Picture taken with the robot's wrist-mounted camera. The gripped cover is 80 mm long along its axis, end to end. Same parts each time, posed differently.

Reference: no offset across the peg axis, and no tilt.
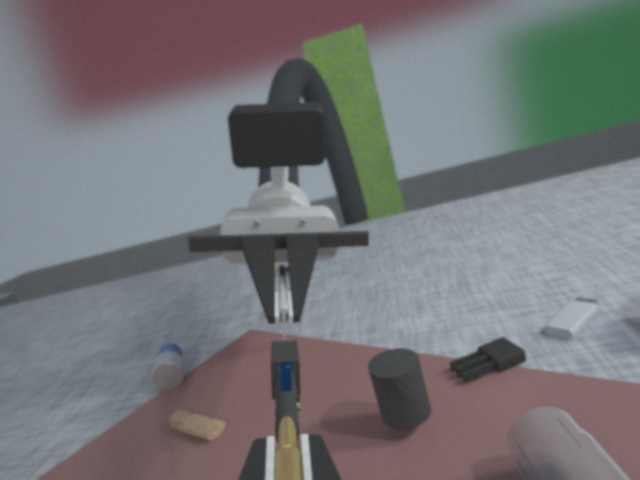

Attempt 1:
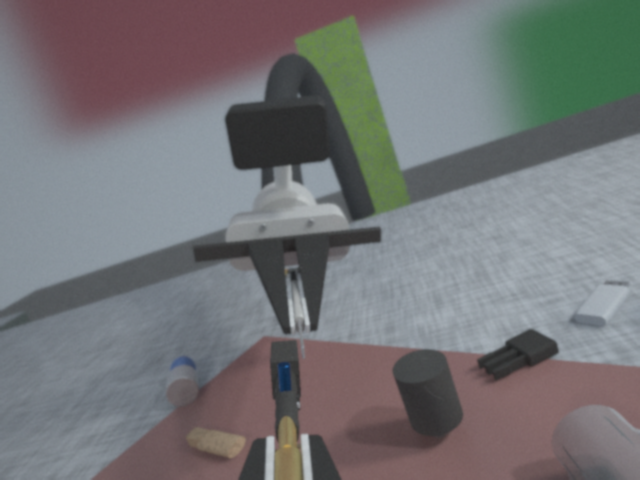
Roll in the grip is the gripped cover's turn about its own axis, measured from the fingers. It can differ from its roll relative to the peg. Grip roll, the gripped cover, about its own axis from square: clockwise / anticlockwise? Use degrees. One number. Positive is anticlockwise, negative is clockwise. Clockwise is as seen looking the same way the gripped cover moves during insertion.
2
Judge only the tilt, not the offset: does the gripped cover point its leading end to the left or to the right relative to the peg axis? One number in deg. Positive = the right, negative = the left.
0
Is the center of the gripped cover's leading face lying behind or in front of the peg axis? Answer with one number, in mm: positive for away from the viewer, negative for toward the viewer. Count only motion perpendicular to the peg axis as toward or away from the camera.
0.5
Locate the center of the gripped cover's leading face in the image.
[285, 357]
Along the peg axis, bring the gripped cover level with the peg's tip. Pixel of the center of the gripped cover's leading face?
[285, 356]
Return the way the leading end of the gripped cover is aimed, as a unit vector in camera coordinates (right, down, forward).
[-0.09, -0.17, 0.98]

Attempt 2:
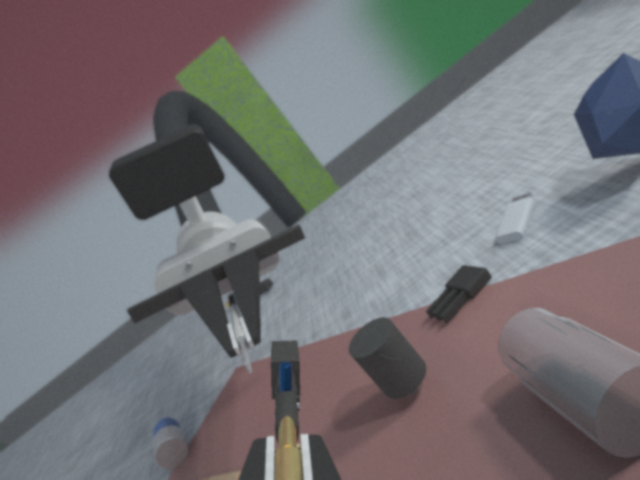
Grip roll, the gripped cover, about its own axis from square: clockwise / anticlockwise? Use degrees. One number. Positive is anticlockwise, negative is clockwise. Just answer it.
0
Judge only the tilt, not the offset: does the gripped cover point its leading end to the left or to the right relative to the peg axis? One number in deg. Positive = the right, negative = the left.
9
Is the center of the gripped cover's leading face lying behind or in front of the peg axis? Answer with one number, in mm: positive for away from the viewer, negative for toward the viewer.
-1.5
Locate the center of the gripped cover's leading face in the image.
[284, 357]
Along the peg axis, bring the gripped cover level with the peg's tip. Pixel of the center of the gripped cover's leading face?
[282, 351]
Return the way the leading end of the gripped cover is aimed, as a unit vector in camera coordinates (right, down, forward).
[-0.09, -0.17, 0.98]

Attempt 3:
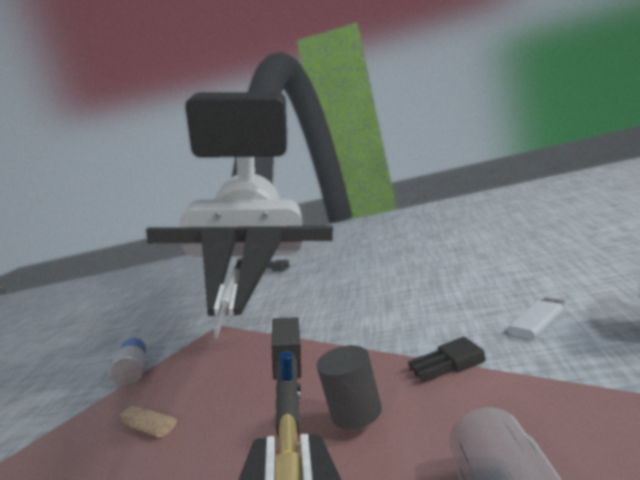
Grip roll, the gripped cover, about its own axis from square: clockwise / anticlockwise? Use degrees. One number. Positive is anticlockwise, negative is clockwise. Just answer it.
0
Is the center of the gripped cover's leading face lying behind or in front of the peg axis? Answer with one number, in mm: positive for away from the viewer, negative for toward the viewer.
-8.9
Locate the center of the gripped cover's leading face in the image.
[286, 333]
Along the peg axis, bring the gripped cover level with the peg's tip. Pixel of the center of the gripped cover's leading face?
[285, 322]
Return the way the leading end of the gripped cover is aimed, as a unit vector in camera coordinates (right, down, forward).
[-0.08, -0.34, 0.94]

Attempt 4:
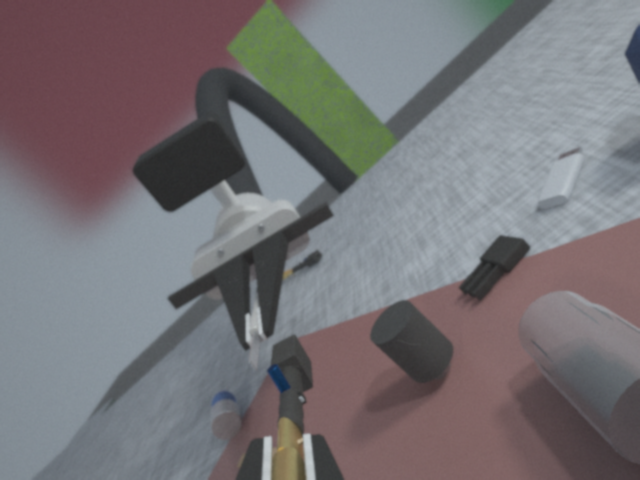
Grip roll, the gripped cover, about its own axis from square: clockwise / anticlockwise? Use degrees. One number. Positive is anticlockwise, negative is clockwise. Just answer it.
27
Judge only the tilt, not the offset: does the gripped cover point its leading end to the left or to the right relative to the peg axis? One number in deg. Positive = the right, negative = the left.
2
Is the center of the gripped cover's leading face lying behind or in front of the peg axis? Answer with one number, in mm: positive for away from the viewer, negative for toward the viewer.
-8.1
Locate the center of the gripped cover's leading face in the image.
[292, 353]
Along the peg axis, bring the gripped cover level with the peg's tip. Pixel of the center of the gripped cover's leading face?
[291, 347]
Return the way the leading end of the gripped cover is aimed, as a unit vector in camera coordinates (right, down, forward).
[-0.05, -0.19, 0.98]
